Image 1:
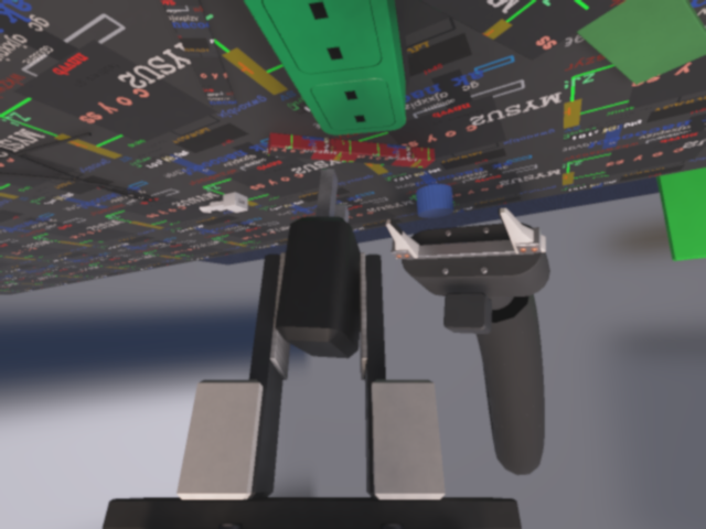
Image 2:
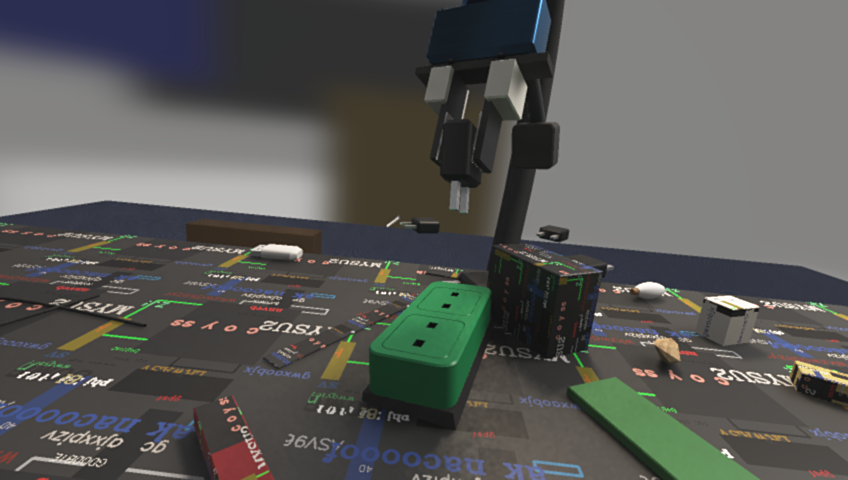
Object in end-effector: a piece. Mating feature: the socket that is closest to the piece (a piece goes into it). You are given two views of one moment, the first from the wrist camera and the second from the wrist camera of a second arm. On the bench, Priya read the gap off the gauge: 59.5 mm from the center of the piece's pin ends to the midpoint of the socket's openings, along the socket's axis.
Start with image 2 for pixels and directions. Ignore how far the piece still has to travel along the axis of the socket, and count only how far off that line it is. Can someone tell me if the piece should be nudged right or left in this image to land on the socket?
It should be nudged left.
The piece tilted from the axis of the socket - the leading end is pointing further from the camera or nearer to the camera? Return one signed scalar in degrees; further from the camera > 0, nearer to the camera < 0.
-13
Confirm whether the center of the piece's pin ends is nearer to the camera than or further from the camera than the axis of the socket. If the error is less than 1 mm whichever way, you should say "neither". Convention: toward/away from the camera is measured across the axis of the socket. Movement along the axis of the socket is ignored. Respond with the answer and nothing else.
Nearer
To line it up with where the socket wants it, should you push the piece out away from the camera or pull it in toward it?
Push out
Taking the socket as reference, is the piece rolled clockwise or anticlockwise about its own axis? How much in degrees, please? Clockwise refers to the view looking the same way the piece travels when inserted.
3° clockwise
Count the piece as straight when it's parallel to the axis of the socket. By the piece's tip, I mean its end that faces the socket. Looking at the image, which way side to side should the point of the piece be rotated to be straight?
Right
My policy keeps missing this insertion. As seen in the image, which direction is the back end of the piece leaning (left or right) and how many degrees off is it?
Right, 2 degrees
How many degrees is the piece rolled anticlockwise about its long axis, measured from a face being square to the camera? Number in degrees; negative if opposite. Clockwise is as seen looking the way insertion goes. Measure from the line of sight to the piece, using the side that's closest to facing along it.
-16
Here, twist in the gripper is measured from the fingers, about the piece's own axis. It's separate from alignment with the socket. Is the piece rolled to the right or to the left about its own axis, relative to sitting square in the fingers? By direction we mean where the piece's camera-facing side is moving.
Right
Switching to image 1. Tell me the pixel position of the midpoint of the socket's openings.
(327, 33)
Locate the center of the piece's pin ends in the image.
(336, 192)
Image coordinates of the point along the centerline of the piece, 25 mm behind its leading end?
(329, 259)
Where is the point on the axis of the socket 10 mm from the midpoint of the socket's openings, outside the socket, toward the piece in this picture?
(326, 59)
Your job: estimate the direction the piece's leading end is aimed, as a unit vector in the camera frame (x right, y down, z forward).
[0.08, -0.93, 0.35]
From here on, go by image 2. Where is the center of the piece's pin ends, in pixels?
(459, 212)
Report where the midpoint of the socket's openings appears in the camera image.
(450, 299)
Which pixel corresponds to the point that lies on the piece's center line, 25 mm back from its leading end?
(461, 172)
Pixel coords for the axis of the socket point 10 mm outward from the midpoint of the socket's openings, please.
(451, 285)
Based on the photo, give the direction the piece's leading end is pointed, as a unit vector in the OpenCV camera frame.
[-0.07, 1.00, -0.02]
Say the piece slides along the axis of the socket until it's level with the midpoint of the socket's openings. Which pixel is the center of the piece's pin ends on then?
(456, 301)
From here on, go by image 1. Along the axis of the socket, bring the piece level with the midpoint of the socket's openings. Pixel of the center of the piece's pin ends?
(339, 34)
